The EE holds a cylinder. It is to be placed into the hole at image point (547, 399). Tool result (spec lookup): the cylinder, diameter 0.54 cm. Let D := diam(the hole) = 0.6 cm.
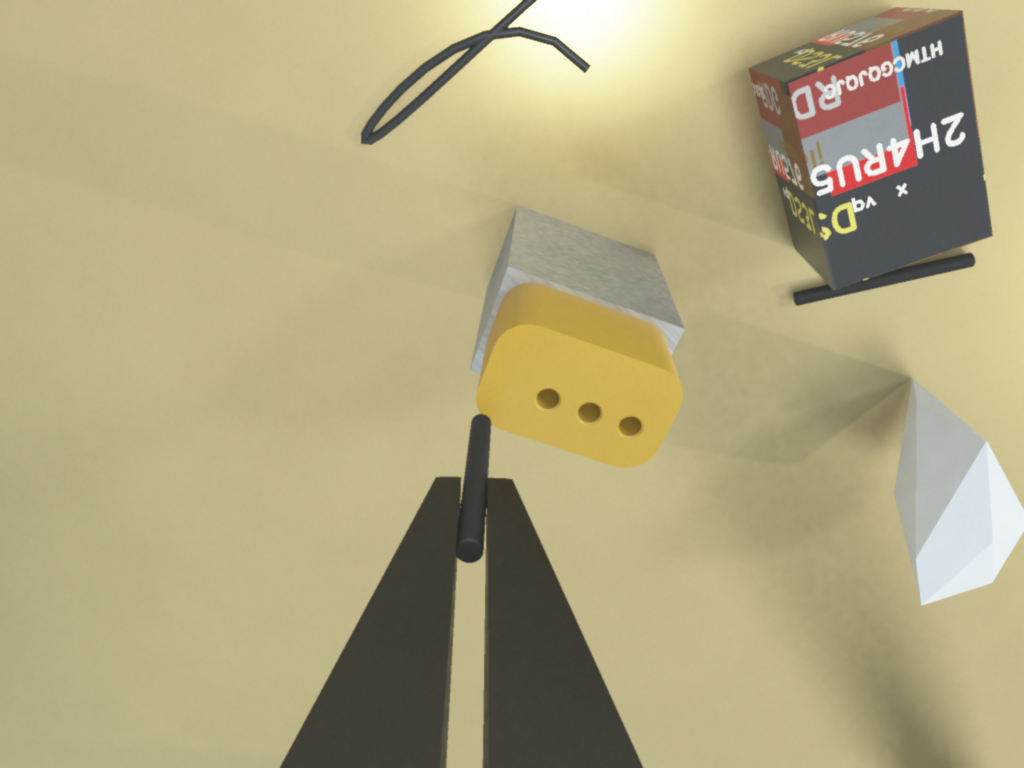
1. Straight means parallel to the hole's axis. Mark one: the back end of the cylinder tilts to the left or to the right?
right
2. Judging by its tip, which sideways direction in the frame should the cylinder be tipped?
Right
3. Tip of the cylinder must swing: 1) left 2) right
2
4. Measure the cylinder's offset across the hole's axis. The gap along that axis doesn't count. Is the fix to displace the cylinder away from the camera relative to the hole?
No
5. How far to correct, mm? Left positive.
-16.9 mm
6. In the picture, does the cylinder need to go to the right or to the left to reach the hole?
It needs to go to the right.
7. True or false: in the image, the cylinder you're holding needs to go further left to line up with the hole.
False
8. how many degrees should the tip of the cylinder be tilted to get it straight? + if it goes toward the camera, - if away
+8°
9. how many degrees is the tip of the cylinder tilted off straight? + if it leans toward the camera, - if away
-8°
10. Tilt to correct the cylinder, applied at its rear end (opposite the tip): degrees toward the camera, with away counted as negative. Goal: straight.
-8°
